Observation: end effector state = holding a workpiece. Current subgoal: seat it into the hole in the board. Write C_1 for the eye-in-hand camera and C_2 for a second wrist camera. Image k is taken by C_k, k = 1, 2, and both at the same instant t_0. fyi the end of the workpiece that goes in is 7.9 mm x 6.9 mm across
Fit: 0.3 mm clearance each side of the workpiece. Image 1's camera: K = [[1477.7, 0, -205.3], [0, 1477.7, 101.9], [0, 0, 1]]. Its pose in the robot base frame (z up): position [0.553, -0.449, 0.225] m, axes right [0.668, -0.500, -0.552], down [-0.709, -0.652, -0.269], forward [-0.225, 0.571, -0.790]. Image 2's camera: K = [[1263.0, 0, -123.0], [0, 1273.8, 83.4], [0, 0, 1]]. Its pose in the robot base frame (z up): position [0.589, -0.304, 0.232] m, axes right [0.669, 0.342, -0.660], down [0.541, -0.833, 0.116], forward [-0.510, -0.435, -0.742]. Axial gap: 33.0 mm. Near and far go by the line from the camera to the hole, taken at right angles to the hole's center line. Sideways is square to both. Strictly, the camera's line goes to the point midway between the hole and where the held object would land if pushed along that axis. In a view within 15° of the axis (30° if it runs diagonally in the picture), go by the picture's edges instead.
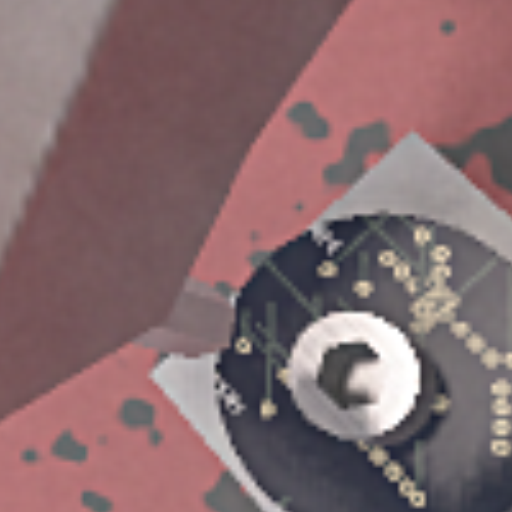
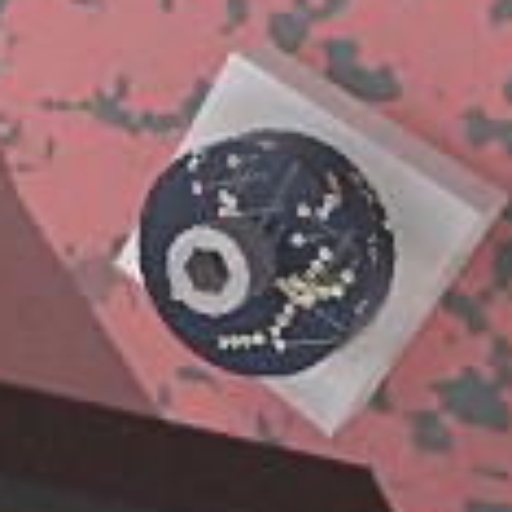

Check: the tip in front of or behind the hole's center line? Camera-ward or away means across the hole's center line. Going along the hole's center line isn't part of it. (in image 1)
behind
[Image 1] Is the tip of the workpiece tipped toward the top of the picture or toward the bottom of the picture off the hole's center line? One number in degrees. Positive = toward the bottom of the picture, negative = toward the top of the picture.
-3
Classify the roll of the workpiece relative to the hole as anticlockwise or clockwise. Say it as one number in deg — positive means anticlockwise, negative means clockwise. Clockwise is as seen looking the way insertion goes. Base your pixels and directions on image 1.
6
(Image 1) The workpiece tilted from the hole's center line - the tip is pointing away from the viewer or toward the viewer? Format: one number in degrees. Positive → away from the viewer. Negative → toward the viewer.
0
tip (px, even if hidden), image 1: (202, 321)
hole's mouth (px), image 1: (352, 374)
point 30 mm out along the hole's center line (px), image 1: (277, 338)
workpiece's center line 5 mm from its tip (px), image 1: (184, 316)
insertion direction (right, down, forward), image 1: [0.55, 0.27, 0.79]
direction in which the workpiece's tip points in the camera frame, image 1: [0.57, 0.23, 0.79]
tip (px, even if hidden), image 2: (97, 275)
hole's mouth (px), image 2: (207, 271)
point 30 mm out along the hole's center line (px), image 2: (113, 316)
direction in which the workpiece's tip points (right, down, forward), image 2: [0.69, -0.10, 0.71]
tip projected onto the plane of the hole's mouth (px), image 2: (202, 230)
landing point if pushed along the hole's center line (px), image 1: (293, 363)
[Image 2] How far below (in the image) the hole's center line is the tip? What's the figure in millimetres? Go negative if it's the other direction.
-6.3
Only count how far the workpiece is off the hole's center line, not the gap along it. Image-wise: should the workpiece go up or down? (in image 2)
Down
